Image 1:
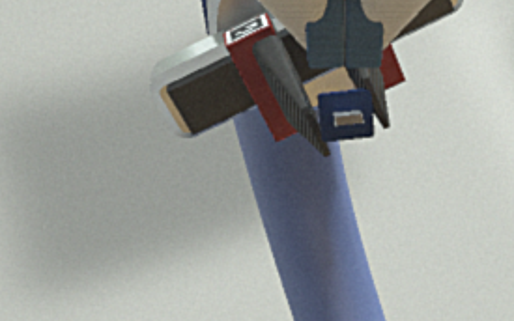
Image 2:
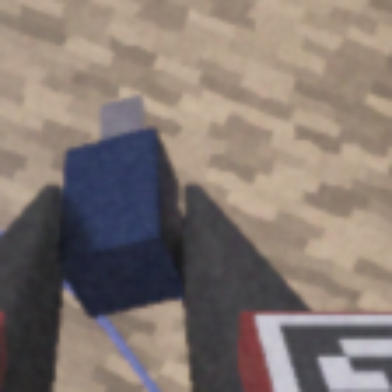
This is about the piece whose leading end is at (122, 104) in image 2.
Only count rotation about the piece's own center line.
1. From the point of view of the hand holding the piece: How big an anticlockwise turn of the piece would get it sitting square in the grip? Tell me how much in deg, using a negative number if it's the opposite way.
-19
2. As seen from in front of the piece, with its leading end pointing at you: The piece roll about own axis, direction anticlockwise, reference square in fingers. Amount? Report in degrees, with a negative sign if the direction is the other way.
-19
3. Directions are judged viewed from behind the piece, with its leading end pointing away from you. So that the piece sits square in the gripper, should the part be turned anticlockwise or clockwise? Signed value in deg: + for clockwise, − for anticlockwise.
19
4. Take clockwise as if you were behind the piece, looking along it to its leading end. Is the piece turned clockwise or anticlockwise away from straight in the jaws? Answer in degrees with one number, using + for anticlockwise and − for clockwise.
19
